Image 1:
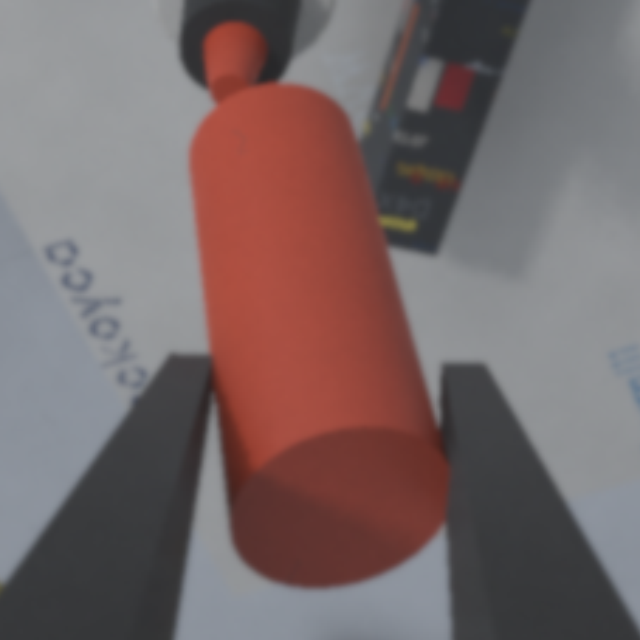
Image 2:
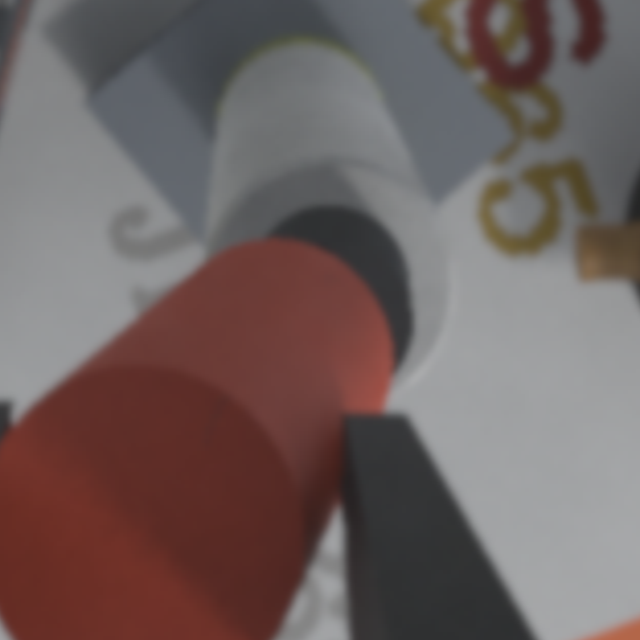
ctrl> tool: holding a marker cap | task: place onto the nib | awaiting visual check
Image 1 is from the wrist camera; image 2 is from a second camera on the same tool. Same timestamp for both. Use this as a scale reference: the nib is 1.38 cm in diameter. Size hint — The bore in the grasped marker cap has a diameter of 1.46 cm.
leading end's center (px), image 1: [272, 151]
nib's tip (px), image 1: [229, 91]
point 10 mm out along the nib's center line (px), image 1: [221, 146]
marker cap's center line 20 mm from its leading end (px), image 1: [300, 291]
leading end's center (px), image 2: [275, 359]
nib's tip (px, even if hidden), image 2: [340, 350]
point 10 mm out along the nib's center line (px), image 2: [346, 386]
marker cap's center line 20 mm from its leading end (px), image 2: [223, 427]
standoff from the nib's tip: 8.6 mm
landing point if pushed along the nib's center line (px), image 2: [274, 329]
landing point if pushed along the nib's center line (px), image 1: [277, 103]
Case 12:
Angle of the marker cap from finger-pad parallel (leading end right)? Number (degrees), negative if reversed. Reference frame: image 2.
11.1
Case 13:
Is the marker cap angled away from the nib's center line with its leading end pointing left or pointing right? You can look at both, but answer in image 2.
right
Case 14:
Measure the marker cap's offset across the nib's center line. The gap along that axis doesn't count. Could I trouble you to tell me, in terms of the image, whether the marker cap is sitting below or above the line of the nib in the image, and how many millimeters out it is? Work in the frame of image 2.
Above, 1.5 mm
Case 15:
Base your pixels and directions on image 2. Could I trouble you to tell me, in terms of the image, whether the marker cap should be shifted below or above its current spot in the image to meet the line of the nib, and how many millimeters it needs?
Below, 1.5 mm
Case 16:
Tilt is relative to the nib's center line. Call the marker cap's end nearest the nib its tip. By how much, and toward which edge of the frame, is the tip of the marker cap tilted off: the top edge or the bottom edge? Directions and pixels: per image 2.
2.8° toward the bottom edge
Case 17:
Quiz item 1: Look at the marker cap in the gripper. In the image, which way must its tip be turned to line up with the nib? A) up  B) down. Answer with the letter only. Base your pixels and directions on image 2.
A
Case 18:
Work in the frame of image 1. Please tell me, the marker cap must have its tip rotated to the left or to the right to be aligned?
To the right.
